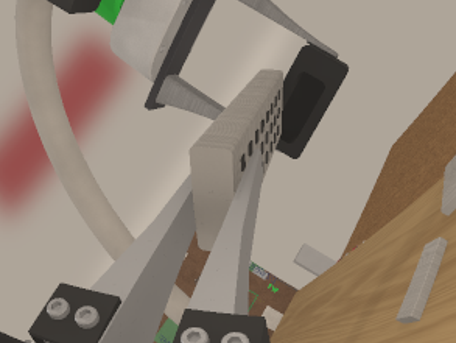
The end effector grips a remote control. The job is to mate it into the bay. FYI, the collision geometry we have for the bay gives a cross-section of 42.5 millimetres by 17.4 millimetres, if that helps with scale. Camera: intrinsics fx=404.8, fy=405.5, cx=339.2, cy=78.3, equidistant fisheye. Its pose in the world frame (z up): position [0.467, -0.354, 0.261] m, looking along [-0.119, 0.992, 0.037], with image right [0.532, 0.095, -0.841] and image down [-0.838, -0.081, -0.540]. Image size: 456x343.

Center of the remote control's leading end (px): (270, 102)
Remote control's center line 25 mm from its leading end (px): (262, 116)
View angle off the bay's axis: 14°
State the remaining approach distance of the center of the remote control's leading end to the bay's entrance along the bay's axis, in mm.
Unclear from nearly end-on: probably 0 to 9 mm. A side view would settle it.
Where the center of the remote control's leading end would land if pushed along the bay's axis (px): (272, 101)
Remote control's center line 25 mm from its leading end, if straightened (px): (259, 110)
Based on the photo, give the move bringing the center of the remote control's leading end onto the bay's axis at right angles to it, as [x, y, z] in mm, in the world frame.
[4.2, 0.6, -14.3]
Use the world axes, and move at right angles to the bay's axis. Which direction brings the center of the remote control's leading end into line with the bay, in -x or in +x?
+x
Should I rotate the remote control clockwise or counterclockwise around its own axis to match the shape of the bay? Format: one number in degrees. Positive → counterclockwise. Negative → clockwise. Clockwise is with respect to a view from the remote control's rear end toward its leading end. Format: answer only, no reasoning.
-25
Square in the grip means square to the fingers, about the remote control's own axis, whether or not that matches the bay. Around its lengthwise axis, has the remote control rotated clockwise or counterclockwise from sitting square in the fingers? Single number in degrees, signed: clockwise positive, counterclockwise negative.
+4
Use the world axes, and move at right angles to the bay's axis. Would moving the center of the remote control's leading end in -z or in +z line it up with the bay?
-z
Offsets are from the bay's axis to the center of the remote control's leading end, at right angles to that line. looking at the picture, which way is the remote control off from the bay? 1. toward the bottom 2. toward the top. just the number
2
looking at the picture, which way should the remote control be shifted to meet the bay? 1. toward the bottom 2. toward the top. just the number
1
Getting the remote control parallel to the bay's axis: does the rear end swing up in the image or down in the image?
Up
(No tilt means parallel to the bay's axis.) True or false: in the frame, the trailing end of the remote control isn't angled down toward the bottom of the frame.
False
